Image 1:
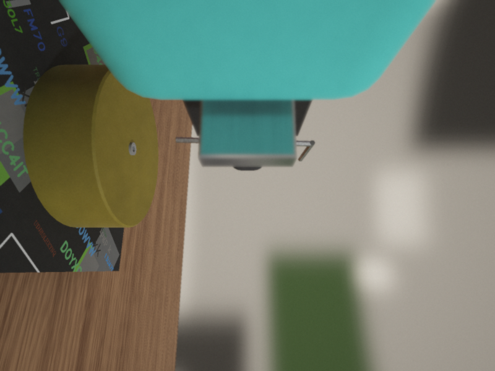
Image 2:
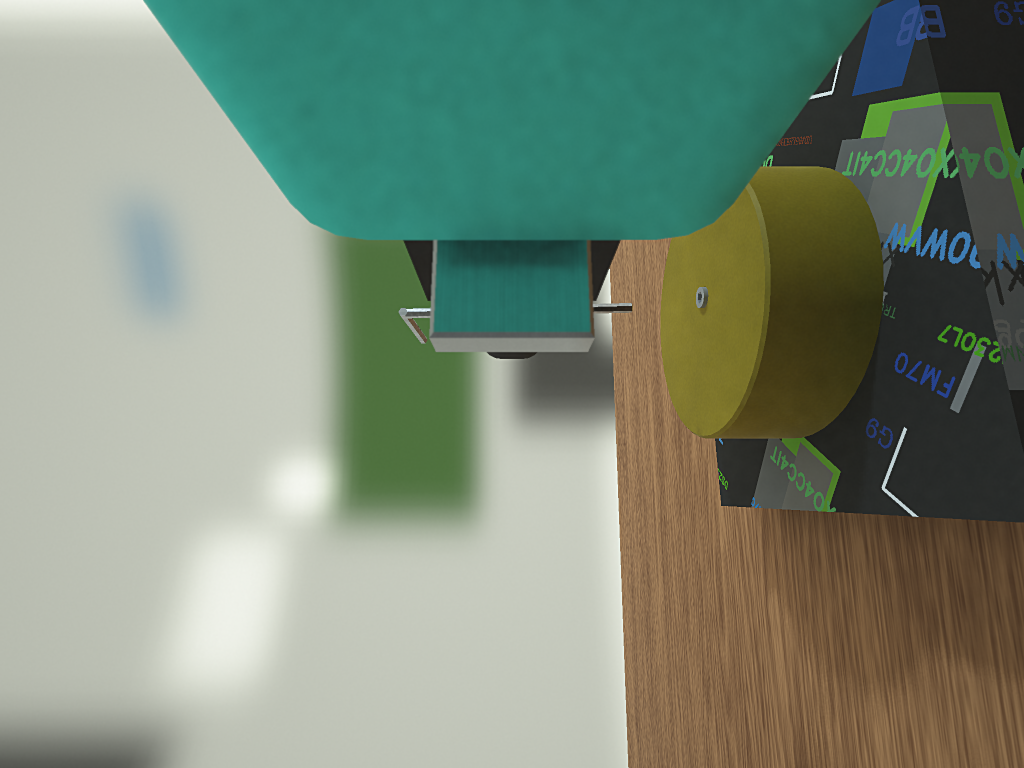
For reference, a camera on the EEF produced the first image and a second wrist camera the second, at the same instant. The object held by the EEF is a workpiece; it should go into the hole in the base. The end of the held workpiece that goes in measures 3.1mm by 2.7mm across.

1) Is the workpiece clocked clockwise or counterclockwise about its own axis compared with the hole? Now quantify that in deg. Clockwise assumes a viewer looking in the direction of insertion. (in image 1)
Hard to tell from this view: probably between 8° clockwise and 26° counterclockwise. A closer look or another angle would help.
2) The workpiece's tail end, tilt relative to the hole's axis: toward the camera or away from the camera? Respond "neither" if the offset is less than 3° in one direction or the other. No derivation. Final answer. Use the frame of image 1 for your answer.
away
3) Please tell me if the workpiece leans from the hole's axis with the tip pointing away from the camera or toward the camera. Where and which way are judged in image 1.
toward
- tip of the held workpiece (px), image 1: (175, 139)
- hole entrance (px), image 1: (133, 148)
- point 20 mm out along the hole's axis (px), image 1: (171, 148)
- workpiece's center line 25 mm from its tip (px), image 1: (223, 141)
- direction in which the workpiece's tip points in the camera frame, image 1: [-1.00, -0.02, -0.07]
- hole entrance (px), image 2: (699, 297)
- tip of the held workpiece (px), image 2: (631, 307)
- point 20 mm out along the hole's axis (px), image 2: (637, 297)
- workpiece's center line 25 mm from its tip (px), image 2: (552, 309)
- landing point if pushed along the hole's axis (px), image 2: (703, 307)
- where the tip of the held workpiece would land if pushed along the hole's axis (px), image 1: (133, 139)
